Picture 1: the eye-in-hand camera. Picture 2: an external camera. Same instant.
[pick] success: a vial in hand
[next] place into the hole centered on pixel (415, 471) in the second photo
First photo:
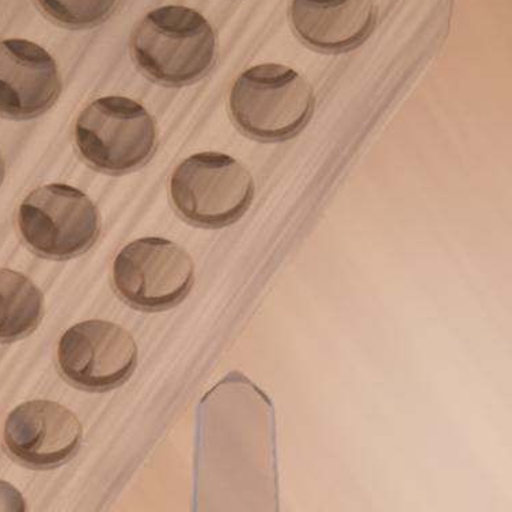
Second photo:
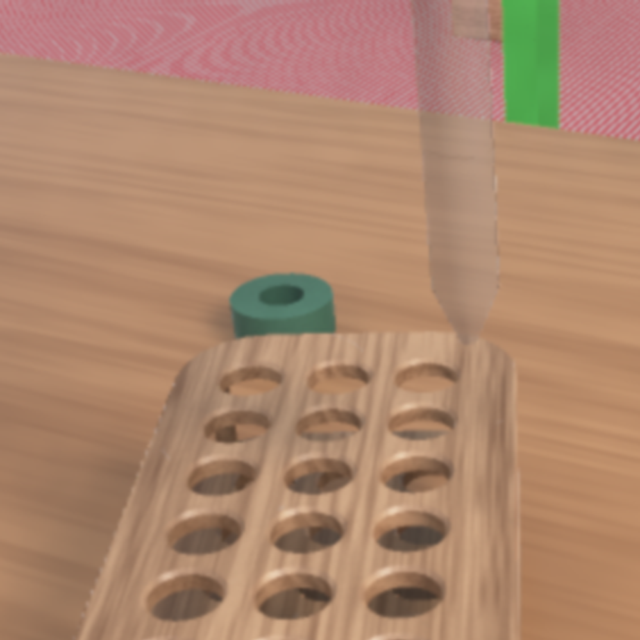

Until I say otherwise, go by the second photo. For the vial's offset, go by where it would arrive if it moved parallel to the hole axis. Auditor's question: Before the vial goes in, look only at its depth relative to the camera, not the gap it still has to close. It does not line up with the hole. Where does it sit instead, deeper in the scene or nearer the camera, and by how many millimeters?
Nearer the camera, 11.5 mm
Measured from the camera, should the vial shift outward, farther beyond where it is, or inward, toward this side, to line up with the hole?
Outward
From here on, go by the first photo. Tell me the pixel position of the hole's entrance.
(209, 189)
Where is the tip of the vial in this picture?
(235, 378)
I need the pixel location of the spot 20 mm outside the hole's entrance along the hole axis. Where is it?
(208, 245)
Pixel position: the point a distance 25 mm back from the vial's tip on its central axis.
(235, 482)
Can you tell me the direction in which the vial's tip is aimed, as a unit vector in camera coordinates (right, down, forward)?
[-0.04, -0.27, 0.96]
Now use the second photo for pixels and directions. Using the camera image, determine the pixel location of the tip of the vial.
(468, 340)
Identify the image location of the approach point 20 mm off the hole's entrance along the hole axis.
(408, 376)
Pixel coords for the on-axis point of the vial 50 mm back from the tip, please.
(451, 35)
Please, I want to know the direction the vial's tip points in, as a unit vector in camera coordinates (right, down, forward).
[0.04, 0.82, 0.58]
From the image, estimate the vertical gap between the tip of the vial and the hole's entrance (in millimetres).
32.6 mm
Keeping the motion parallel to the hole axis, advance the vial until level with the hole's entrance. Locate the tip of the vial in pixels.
(475, 502)
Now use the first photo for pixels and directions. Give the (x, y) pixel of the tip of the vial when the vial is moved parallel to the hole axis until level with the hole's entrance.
(233, 272)
